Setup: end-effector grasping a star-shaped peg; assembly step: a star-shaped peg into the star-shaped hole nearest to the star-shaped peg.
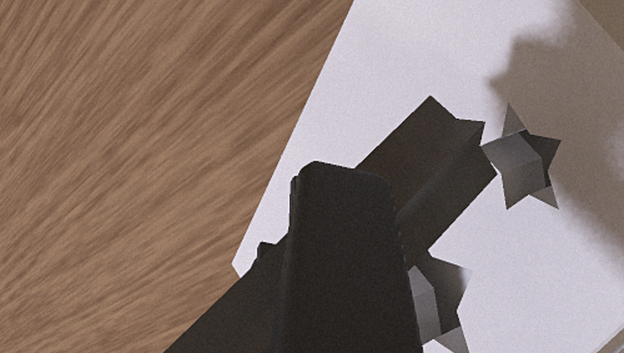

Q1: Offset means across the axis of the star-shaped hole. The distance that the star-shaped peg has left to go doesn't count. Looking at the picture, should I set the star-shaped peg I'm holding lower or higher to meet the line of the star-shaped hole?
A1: lower
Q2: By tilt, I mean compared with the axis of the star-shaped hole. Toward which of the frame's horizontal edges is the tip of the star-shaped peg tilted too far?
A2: Toward the top edge
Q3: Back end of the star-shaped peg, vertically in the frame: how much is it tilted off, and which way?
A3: 21°, down
